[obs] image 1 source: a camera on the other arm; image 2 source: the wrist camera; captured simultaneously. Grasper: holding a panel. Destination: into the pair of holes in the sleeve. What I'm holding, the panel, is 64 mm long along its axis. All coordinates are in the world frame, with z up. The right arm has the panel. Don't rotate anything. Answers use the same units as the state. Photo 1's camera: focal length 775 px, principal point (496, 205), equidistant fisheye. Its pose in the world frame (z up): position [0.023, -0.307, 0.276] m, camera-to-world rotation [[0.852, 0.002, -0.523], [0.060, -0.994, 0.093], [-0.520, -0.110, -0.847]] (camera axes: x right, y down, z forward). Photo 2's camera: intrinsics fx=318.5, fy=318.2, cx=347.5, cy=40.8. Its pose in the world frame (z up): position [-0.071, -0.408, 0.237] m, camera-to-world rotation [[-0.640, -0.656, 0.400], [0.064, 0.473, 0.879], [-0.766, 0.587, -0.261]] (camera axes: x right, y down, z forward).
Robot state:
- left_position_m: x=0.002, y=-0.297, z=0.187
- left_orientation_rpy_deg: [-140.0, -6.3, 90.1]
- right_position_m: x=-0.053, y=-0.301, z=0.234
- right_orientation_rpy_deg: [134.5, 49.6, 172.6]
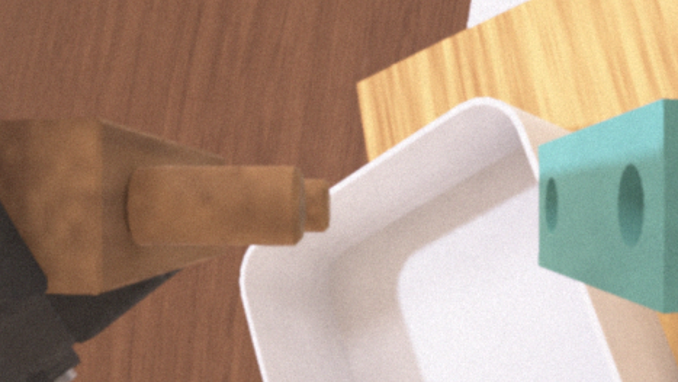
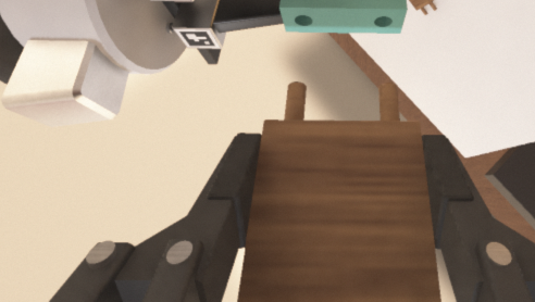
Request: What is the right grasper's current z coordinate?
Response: 0.234

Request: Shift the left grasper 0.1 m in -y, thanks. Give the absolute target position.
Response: x=0.002, y=-0.397, z=0.187

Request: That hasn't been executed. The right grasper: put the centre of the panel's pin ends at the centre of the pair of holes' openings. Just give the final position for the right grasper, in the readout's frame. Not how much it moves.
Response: x=-0.031, y=-0.299, z=0.216
